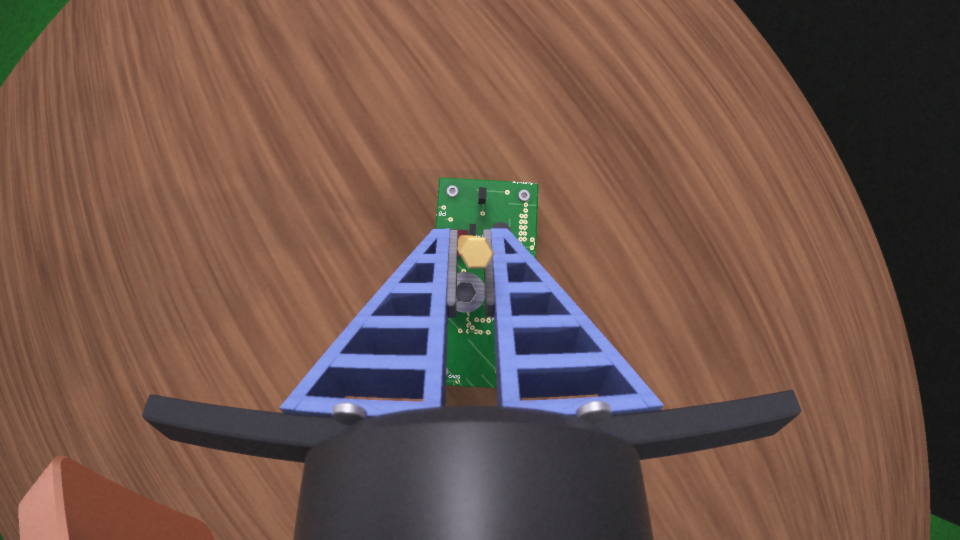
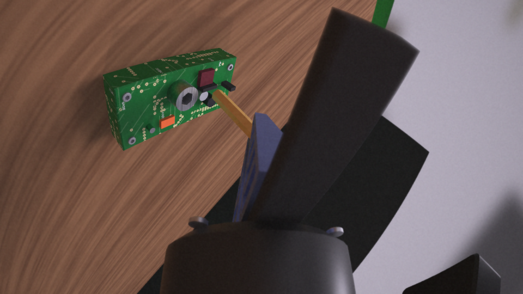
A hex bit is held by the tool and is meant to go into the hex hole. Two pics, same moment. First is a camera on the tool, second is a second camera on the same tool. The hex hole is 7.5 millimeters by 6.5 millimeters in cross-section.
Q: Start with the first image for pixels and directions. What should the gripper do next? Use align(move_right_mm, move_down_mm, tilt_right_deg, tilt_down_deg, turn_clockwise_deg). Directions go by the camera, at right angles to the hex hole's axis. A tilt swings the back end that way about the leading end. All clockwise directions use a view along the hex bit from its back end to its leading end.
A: align(-0.1, 15.9, -3, -8, 3)

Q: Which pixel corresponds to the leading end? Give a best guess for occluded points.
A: (465, 244)

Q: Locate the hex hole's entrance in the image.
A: (465, 292)

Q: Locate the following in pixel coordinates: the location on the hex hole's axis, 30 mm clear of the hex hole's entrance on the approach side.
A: (463, 292)

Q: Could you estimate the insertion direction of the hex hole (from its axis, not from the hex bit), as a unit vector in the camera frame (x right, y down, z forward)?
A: [-0.02, 0.05, 1.00]

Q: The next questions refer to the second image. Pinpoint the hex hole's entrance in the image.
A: (187, 99)

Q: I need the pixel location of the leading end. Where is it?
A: (216, 93)

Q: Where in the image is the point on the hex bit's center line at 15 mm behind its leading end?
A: (232, 110)

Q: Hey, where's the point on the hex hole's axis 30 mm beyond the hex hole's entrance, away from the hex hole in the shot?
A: (227, 132)

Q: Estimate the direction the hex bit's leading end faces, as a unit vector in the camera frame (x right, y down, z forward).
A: [-0.64, -0.67, 0.38]

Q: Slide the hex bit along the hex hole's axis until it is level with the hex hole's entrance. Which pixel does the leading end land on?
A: (211, 90)

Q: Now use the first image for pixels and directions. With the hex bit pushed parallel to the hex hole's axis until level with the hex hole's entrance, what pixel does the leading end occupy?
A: (465, 245)
